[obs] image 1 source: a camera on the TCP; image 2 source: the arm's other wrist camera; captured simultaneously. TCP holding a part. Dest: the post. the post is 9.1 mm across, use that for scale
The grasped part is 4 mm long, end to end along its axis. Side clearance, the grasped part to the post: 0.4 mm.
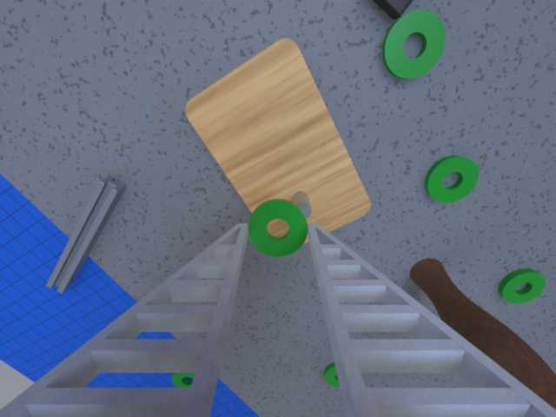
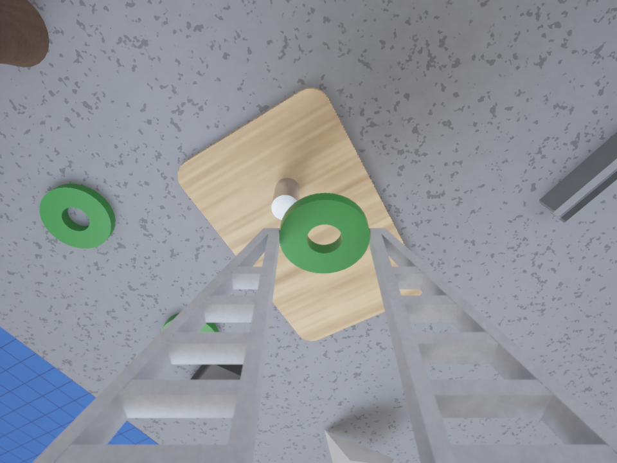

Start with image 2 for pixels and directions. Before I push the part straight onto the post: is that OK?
Not yet. Swing the part's back end 7° nearer to the camera, pivoting on its leading end. Move the part 11.9 mm to the left. Then slide it straight on.
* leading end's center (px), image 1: (278, 226)
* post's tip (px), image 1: (302, 211)
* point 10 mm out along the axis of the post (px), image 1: (304, 220)
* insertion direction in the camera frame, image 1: [0.01, -0.42, 0.91]
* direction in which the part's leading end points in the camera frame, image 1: [0.00, -0.31, 0.95]
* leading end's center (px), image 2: (324, 230)
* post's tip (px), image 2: (285, 208)
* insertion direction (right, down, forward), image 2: [-0.01, -0.48, 0.88]
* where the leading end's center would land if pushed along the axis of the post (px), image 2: (321, 207)
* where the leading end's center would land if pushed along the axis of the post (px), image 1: (278, 211)
